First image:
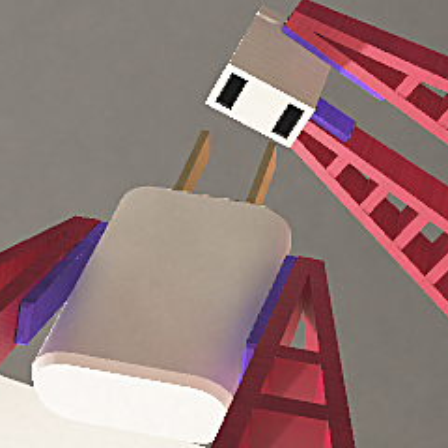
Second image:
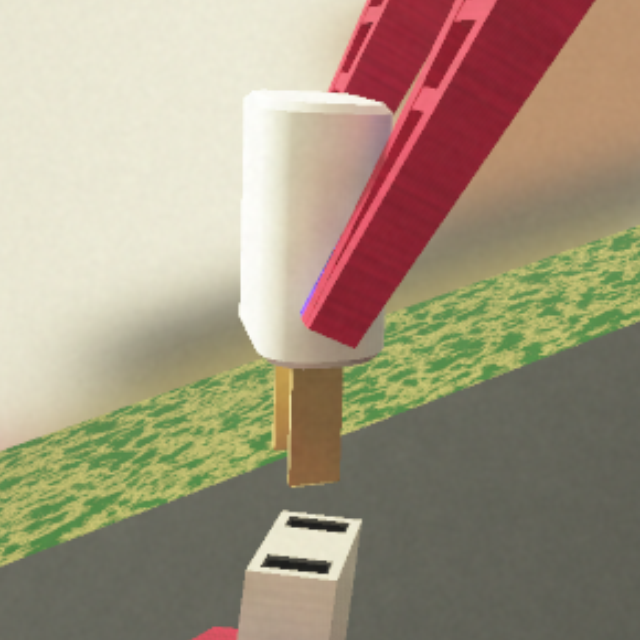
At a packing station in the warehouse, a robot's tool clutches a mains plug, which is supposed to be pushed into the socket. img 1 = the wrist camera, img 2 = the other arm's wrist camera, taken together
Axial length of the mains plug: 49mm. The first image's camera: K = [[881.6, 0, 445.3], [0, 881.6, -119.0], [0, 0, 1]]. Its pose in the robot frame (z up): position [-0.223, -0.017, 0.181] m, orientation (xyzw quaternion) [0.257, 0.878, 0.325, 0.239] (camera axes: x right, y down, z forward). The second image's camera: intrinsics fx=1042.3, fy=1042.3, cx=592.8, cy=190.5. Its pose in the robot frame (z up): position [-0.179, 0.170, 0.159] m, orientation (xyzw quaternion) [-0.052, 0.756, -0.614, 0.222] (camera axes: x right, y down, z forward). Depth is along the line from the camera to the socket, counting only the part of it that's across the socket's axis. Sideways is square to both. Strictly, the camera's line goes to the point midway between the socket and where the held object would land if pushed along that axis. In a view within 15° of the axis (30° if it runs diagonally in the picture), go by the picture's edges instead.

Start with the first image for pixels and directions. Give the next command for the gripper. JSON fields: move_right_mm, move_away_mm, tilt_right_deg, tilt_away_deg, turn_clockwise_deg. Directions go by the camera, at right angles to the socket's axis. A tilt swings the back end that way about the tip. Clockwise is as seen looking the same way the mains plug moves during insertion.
{"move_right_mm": 0.1, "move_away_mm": -1.7, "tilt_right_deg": -2, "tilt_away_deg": -5, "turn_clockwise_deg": 22}
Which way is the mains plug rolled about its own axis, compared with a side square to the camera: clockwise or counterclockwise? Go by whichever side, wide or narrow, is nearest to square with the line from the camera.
Counterclockwise
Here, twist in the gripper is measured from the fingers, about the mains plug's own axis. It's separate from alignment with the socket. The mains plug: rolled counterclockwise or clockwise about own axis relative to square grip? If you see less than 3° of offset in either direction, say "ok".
ok
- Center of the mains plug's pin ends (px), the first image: (239, 147)
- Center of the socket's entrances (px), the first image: (259, 106)
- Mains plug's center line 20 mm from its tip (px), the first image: (202, 234)
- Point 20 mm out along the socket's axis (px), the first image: (226, 175)
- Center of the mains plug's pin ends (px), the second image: (304, 465)
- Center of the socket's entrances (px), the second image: (307, 543)
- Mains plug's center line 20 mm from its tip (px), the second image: (309, 318)
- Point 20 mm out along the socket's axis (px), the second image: (327, 398)
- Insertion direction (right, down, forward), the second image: [-0.15, 0.99, 0.07]
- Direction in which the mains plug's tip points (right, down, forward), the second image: [-0.06, 0.99, 0.12]
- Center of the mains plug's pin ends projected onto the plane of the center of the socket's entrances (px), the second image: (294, 542)
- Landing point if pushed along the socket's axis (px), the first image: (256, 112)
